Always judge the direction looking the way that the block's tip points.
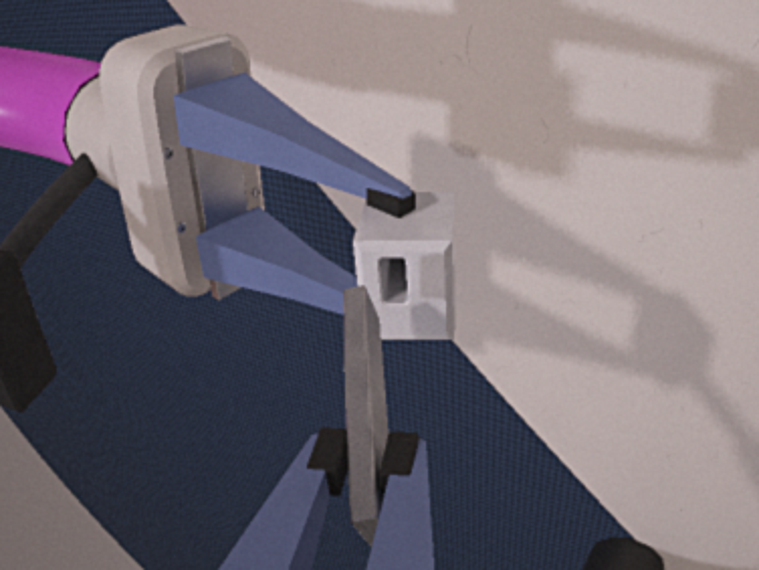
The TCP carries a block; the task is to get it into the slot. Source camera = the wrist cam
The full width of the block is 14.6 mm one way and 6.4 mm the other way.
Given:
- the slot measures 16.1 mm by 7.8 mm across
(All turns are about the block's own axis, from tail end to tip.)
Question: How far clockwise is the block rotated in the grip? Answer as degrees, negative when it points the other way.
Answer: -11
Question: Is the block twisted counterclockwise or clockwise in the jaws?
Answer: Counterclockwise
